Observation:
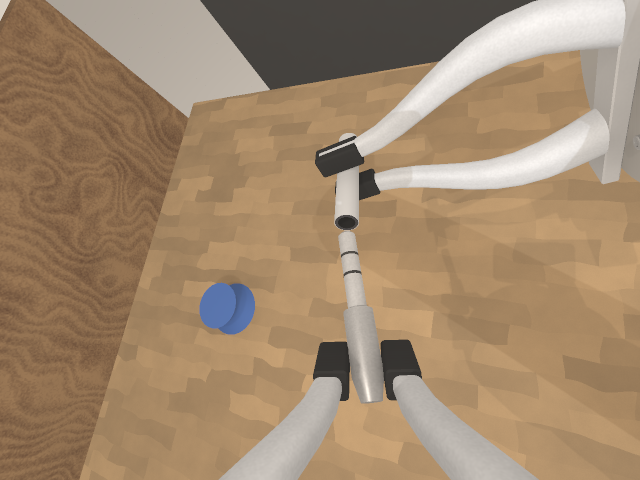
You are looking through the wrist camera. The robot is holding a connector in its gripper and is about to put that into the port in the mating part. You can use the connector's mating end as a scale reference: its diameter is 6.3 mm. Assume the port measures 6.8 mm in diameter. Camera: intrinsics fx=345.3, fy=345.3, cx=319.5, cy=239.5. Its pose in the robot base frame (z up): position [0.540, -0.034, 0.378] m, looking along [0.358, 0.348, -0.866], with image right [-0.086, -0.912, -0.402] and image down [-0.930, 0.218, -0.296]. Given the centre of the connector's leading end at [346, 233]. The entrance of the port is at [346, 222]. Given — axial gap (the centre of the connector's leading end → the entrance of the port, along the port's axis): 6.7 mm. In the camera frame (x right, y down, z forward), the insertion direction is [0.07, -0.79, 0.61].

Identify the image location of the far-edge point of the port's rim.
[346, 228]
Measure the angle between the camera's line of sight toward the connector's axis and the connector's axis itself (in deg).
60°
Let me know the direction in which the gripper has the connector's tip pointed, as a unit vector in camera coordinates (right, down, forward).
[-0.09, -0.86, 0.50]
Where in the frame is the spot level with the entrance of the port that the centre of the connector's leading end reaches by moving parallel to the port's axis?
[346, 220]
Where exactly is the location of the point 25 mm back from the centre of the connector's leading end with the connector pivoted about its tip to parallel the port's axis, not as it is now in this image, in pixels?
[344, 292]
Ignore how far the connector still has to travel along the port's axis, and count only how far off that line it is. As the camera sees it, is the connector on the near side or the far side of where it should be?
the near side
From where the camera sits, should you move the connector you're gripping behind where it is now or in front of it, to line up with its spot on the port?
Behind
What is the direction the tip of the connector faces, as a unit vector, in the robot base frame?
[0.99, 0.07, -0.14]
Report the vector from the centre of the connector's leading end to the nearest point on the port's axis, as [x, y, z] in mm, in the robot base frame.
[-0.4, 0.5, -1.2]
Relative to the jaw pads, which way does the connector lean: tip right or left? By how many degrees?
Left, 5°
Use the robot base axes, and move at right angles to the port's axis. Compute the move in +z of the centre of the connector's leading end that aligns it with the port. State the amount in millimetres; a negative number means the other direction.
-1.2
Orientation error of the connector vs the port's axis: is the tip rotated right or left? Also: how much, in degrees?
Left, 9°
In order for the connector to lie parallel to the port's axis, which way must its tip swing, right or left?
Right
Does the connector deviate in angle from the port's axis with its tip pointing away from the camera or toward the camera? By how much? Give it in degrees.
Toward, 8°
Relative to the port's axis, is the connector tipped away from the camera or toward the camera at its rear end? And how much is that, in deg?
Away, 8°
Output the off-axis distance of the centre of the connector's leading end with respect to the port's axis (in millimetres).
1.4 mm
